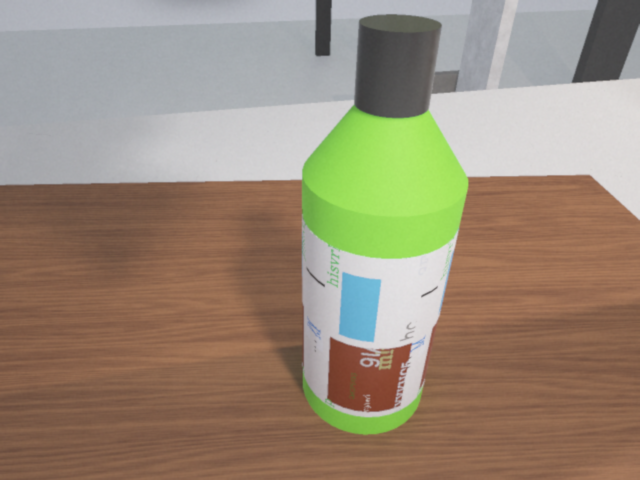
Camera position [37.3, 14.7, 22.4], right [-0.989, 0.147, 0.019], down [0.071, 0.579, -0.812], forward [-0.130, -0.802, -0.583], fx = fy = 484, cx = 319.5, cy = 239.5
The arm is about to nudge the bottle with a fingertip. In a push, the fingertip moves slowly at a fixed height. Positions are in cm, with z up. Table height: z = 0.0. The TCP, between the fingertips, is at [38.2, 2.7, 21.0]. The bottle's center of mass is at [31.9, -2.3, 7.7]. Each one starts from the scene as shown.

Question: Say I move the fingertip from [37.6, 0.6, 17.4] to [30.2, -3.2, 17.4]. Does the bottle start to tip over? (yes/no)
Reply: yes

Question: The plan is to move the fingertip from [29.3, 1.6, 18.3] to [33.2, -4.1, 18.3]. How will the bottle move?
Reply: It starts to tip over.
